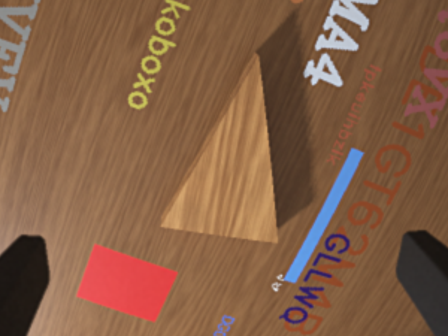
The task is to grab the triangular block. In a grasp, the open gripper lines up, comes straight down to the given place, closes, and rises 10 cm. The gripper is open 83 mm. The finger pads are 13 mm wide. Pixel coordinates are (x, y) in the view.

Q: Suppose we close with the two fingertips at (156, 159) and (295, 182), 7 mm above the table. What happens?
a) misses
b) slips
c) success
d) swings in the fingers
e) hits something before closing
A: c
